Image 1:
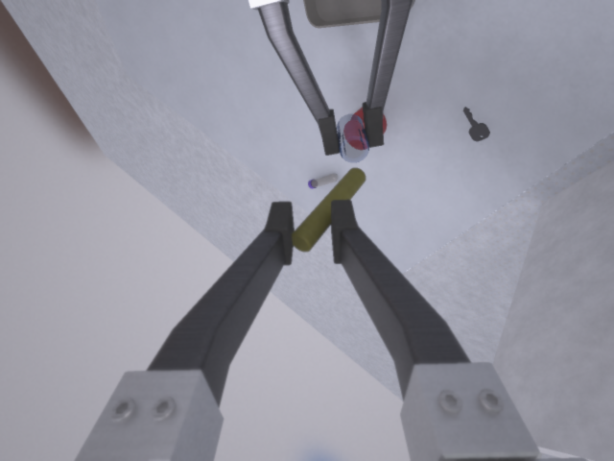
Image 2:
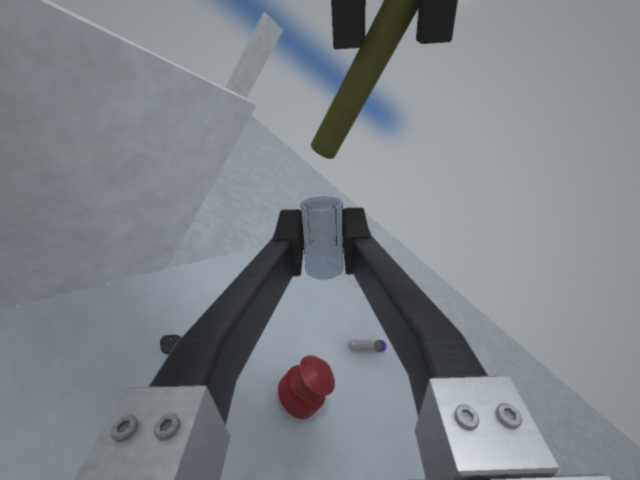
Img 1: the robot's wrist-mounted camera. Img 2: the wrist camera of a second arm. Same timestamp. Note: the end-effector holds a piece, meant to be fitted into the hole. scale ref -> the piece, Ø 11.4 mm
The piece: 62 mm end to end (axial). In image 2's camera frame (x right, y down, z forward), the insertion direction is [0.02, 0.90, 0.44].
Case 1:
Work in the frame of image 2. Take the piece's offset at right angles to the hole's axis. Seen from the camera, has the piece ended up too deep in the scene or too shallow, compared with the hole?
Too deep

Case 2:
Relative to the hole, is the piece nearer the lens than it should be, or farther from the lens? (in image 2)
Farther

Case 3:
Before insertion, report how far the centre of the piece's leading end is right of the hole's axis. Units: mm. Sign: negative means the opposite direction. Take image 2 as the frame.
0.9

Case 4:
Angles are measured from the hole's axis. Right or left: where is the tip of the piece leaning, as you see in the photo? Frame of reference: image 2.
left

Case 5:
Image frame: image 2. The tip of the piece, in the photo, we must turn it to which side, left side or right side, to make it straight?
right

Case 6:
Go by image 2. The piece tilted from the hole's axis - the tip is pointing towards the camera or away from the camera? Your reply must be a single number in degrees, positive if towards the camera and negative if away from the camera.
-6

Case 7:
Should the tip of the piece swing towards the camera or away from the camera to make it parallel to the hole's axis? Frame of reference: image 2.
Towards

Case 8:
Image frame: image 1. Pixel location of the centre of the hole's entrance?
[354, 150]

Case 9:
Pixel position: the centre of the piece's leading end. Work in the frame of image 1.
[357, 175]

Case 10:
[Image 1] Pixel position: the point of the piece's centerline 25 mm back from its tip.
[337, 198]

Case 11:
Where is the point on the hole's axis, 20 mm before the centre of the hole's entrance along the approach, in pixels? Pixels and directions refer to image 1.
[358, 167]

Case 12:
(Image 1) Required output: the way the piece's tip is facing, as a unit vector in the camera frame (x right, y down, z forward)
[0.51, -0.61, 0.61]

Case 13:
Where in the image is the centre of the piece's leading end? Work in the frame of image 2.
[321, 152]

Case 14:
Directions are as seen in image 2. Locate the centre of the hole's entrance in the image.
[321, 202]

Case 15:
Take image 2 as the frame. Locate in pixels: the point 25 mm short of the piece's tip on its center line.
[352, 95]

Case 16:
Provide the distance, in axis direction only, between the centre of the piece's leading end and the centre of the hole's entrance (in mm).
20.4

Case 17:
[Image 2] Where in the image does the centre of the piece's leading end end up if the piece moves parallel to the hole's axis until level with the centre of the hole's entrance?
[323, 198]

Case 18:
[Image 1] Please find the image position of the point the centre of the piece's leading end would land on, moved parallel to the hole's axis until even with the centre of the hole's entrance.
[354, 157]

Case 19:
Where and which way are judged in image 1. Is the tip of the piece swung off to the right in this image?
Yes.

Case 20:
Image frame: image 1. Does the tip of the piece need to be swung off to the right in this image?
No.
